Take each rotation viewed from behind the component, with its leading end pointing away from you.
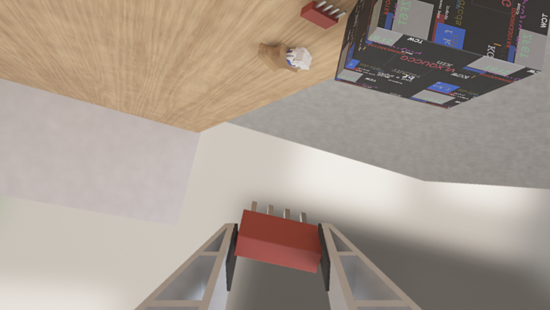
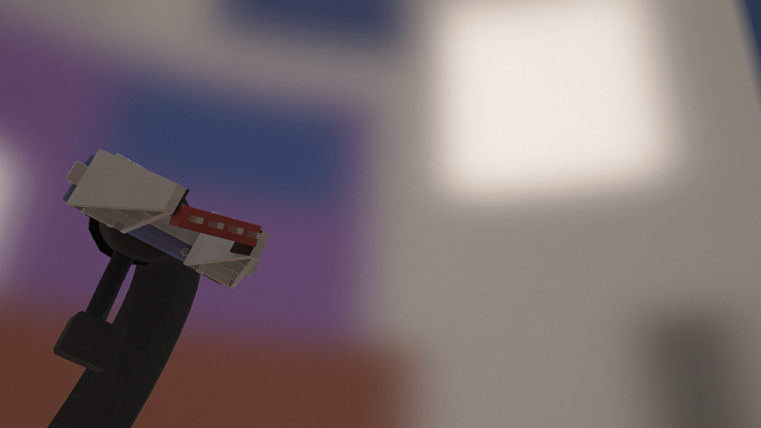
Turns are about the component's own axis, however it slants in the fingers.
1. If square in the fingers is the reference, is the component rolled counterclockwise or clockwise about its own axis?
Clockwise
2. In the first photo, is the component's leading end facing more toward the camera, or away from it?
Away
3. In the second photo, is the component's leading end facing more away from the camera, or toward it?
Toward
